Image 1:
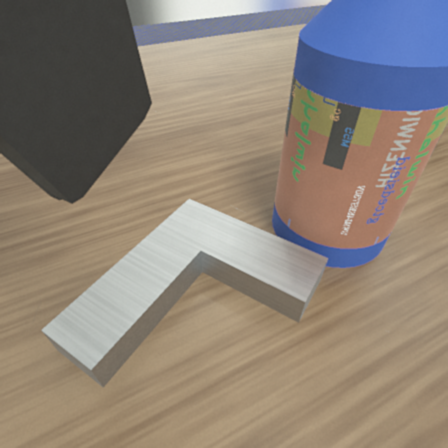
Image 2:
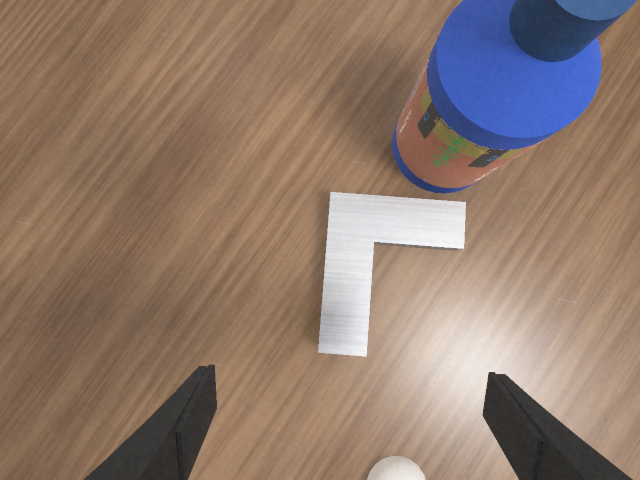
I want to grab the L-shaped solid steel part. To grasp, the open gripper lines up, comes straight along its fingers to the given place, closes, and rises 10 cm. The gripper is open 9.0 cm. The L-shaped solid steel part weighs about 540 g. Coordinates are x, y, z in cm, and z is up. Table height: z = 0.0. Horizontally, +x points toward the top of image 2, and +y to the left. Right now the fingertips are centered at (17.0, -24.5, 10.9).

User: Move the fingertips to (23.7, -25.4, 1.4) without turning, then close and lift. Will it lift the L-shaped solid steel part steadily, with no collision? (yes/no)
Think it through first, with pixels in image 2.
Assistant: Open fingertips: (278, 226) and (429, 230)
Their height above the table: 1.4 cm
Way in: a finger hits the L-shaped solid steel part at (431, 245).
Answer: no

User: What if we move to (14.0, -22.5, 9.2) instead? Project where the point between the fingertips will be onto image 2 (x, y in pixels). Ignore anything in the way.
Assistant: (295, 457)

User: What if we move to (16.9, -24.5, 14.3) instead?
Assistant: (359, 433)
